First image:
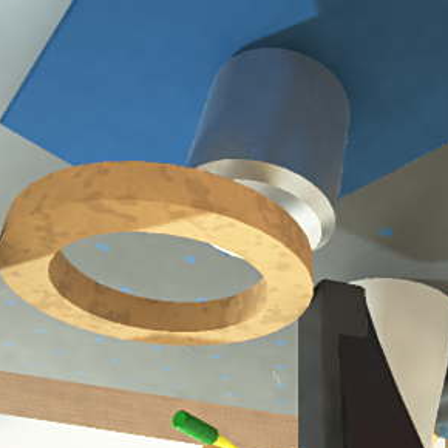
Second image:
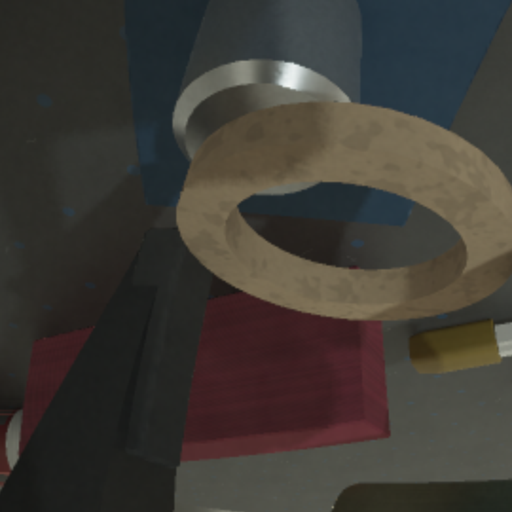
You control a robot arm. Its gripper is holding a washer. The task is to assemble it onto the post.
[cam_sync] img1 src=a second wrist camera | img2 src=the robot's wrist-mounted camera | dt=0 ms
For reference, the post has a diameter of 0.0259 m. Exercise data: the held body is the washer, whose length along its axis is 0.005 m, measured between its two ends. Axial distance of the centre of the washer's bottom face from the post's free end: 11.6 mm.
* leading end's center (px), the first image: (167, 257)
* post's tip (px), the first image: (253, 225)
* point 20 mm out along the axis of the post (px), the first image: (227, 339)
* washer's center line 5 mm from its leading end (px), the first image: (163, 288)
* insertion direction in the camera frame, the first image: [0.14, -0.86, 0.49]
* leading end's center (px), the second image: (350, 215)
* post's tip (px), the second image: (264, 144)
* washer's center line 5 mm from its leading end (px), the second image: (344, 251)
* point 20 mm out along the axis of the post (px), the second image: (251, 277)
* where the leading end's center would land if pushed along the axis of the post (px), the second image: (349, 144)
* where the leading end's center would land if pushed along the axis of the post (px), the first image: (188, 192)
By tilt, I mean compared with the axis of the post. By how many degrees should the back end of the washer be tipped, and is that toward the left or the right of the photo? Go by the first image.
8.4°, toward the left.
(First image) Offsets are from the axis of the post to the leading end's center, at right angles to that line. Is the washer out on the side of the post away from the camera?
No
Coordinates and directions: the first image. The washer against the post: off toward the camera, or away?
toward the camera
